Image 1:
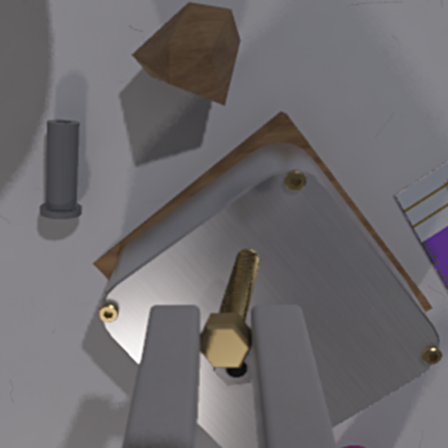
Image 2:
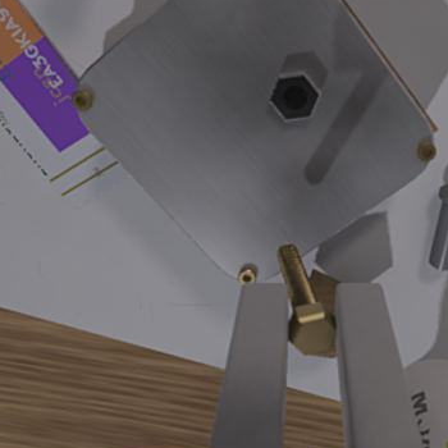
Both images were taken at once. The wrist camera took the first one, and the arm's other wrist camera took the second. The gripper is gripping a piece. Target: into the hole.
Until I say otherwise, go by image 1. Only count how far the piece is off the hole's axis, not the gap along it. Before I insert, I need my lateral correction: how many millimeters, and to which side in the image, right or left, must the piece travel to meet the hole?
5.3 mm, left
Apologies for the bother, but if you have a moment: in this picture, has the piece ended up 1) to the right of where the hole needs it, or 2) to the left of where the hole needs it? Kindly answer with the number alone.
1
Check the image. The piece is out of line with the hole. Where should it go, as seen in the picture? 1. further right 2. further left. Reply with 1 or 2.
2
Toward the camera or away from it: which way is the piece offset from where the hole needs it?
Toward
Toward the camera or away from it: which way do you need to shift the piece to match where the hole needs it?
Away
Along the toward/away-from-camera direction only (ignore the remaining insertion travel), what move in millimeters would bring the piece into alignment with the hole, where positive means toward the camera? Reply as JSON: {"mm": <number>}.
{"mm": -39.4}
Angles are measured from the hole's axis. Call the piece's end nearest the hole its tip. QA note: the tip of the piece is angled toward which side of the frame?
Right
